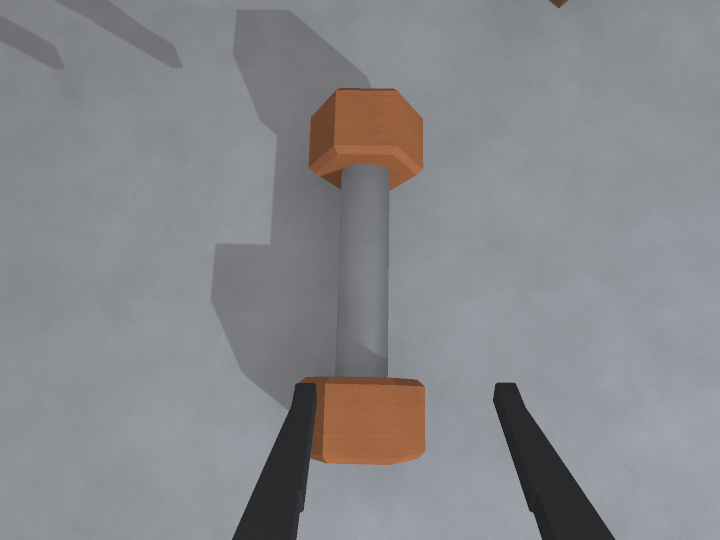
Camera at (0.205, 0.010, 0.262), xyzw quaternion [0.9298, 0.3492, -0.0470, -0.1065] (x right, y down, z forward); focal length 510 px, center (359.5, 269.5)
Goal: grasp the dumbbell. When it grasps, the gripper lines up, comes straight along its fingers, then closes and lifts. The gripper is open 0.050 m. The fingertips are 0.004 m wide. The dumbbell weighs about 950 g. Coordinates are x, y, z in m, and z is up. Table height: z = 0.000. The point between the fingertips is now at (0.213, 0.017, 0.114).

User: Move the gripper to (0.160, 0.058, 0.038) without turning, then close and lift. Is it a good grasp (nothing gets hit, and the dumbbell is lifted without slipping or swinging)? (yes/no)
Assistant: no
